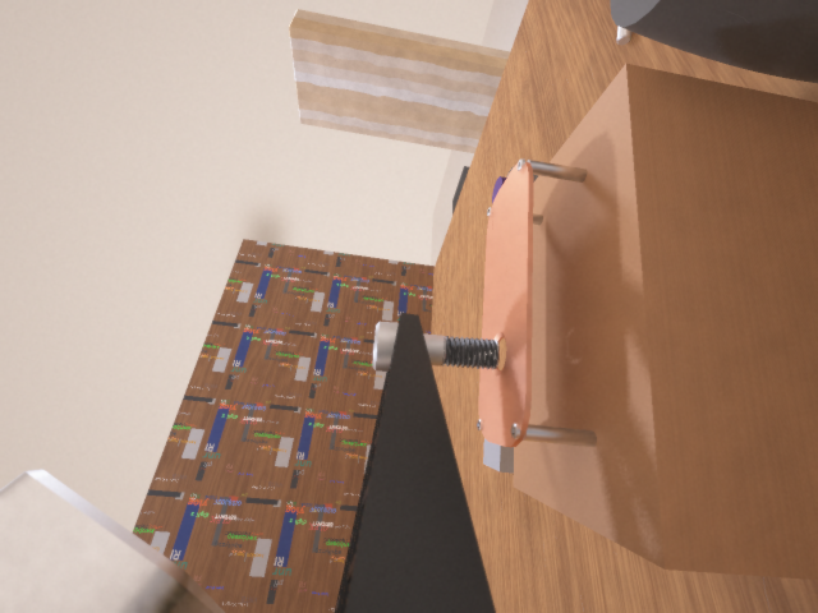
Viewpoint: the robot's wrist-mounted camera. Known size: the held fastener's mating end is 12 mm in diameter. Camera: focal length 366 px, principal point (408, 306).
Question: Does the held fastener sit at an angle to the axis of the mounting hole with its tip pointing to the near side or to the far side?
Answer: Near side
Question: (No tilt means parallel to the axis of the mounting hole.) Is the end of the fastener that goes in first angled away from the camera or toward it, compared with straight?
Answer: toward
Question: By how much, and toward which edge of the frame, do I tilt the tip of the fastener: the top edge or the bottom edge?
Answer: 2.7° toward the bottom edge
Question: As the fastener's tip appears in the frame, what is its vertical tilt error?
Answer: Tip tilted up
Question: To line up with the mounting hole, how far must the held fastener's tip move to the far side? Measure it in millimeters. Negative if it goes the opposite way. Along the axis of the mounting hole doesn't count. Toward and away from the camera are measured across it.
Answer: -1
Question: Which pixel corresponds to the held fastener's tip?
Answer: (495, 354)
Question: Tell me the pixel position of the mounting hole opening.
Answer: (498, 353)
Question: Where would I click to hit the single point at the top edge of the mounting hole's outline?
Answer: (499, 336)
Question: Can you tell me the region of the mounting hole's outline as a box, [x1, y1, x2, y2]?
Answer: [492, 336, 504, 370]
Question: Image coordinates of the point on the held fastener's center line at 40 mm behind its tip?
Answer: (391, 346)
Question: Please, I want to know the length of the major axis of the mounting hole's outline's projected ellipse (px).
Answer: 34 px
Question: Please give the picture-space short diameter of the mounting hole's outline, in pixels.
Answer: 12 px
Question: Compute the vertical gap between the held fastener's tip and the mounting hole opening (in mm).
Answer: 1 mm
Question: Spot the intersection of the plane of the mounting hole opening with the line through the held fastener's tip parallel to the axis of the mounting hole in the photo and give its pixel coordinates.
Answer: (497, 354)
